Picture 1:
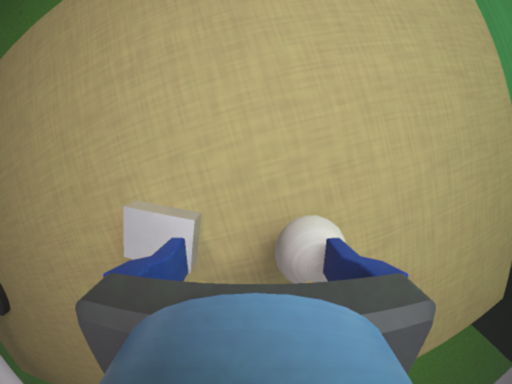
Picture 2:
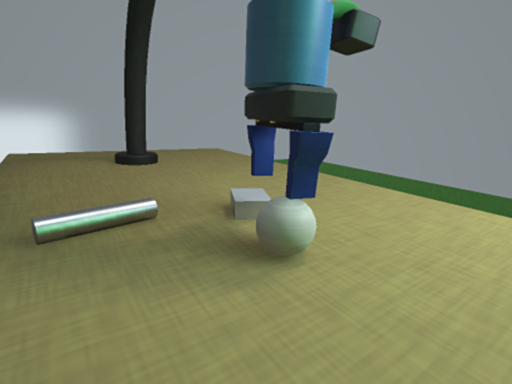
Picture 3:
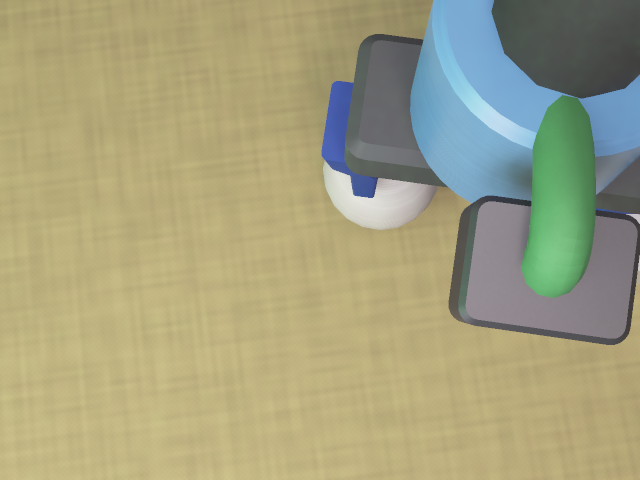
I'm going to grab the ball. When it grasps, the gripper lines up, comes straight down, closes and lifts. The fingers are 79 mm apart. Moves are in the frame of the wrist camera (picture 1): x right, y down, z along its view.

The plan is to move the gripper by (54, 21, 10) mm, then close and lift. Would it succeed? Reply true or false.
false
